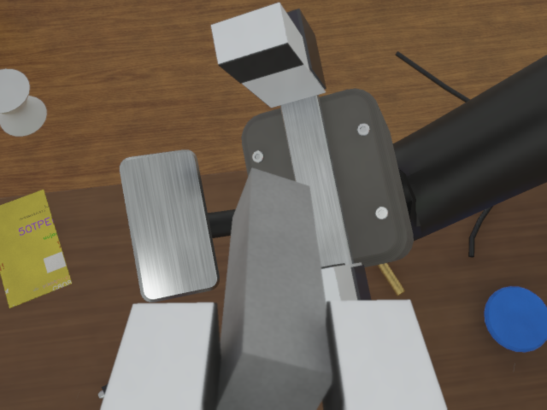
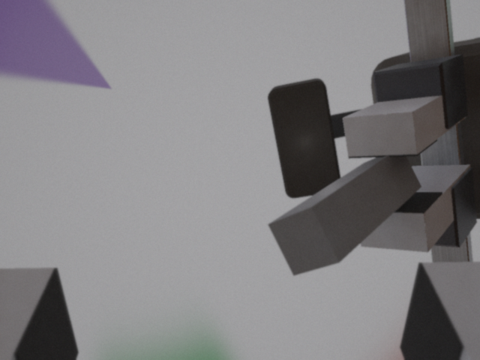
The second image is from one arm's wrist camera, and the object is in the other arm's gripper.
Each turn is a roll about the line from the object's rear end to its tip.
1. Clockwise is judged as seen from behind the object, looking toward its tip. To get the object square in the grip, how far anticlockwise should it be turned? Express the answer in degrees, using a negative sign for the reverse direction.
20

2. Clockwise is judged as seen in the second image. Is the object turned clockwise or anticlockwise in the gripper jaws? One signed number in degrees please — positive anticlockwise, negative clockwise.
20

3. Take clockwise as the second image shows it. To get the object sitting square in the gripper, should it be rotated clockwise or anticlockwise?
clockwise
